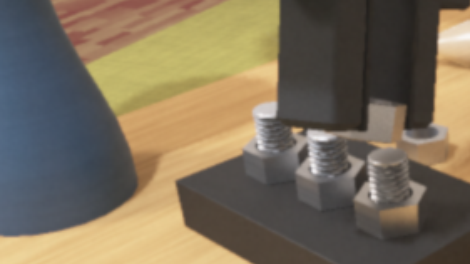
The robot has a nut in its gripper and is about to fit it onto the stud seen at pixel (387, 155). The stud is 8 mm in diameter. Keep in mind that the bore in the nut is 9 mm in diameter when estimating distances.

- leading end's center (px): [363, 136]
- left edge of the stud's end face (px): [367, 156]
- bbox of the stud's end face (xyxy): [367, 146, 407, 163]
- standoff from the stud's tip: 7 mm
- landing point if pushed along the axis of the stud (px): [366, 170]

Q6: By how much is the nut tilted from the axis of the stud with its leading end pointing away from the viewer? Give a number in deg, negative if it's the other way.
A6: -17

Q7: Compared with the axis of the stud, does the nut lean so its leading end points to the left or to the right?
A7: left

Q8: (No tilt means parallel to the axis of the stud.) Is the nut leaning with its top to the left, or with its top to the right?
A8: Top to the right

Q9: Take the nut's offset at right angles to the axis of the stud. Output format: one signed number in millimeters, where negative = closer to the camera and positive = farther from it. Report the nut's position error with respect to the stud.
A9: -6
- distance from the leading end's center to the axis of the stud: 7 mm
